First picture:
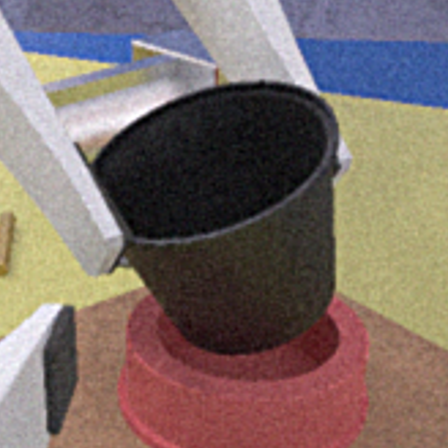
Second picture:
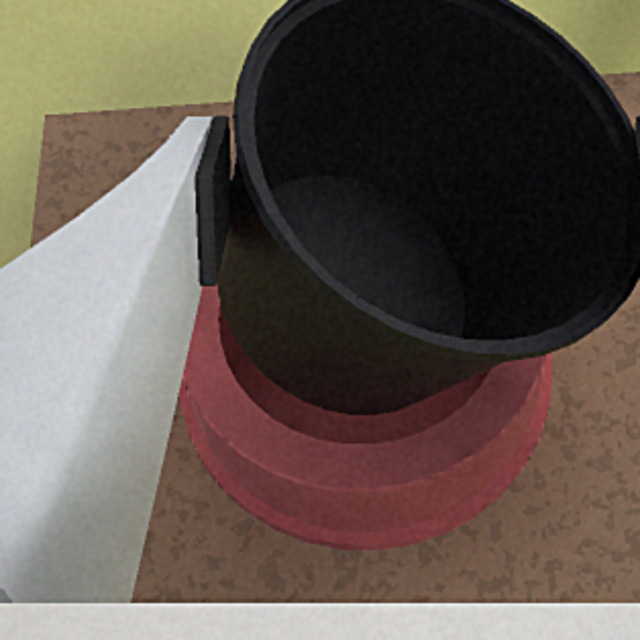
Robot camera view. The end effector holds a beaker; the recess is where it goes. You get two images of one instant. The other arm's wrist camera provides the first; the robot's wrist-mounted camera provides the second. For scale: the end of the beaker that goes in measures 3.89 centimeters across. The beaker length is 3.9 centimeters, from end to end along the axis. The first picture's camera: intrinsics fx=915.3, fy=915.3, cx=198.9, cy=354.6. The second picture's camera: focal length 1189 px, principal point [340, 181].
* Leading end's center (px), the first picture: [253, 293]
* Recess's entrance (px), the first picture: [247, 328]
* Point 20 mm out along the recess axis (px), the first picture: [253, 252]
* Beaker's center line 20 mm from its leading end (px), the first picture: [230, 227]
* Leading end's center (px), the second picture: [346, 288]
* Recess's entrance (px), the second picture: [360, 309]
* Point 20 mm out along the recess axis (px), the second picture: [355, 238]
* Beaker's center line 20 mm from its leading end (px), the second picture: [396, 221]
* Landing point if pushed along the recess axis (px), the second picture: [348, 315]
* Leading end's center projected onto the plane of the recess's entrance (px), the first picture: [250, 324]
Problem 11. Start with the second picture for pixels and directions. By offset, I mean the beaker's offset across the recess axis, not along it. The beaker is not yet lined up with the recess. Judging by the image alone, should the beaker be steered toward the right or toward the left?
Toward the right
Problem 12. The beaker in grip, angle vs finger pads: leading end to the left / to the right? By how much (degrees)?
19° left
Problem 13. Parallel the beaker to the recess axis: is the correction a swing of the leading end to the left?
No
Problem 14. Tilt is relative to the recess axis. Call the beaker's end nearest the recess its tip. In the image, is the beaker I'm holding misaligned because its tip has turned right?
No
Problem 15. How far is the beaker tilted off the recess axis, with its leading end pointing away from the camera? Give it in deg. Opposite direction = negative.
4
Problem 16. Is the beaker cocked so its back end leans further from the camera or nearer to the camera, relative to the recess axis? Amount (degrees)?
4° nearer
